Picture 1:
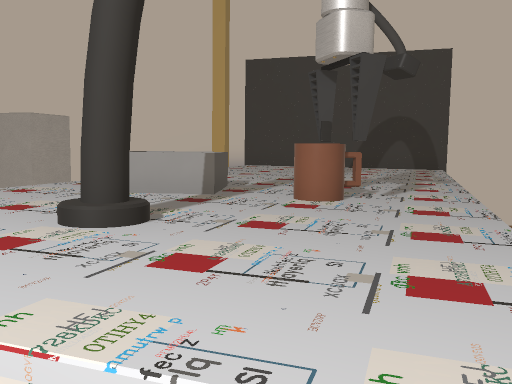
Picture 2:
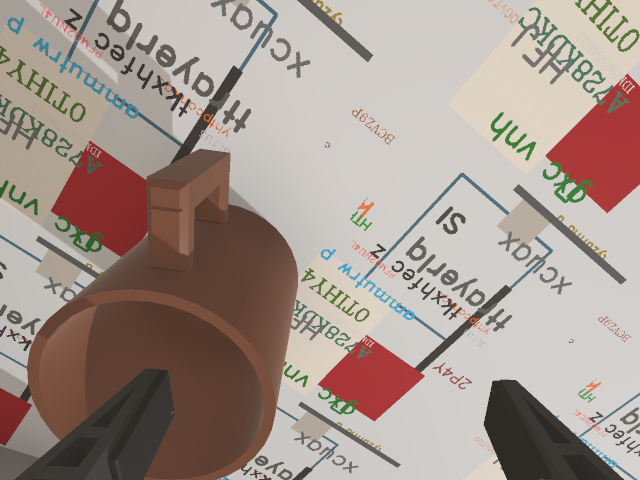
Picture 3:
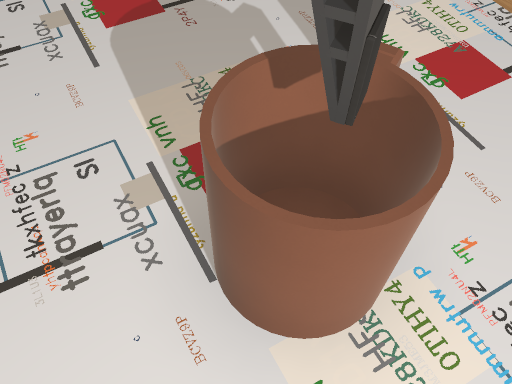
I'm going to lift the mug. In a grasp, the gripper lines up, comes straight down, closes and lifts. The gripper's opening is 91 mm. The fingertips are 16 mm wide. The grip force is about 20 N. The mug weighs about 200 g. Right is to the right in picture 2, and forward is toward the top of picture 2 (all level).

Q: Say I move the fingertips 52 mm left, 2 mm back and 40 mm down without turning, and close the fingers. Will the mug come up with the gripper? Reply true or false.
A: true
